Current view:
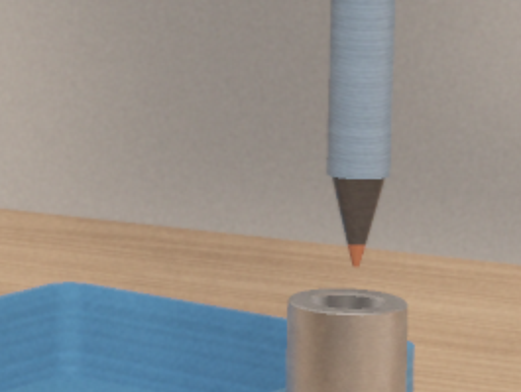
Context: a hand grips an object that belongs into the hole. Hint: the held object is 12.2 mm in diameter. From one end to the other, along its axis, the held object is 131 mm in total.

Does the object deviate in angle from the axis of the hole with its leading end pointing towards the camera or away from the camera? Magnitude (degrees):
0 deg
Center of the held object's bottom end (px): (356, 266)
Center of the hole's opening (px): (347, 300)
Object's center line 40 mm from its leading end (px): (361, 61)
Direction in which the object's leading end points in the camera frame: [0.00, 0.99, 0.13]
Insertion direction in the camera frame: [0.00, 0.99, 0.13]
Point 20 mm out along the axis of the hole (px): (350, 199)
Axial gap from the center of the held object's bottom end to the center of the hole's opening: 7.1 mm
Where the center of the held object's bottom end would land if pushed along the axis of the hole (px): (355, 302)
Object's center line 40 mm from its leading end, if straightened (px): (361, 61)
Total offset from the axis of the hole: 2.1 mm
